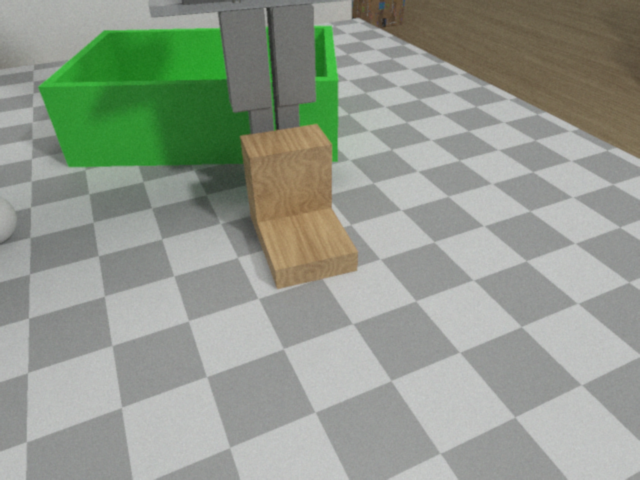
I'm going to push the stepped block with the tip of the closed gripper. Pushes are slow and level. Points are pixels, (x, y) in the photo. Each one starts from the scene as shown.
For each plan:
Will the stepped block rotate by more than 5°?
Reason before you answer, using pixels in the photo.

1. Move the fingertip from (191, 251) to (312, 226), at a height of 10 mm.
Center of mass: (293, 200)
Looking along the push, its line passes 13 mm right of the center of mass.
Pushing on the right turns it counterclockwise.
Answer: Yes.

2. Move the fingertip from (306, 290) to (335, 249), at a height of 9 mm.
Center of mass: (293, 200)
Looking along the push, its line passes 37 mm right of the center of mass.
Pushing on the right turns it counterclockwise.
Answer: Yes.
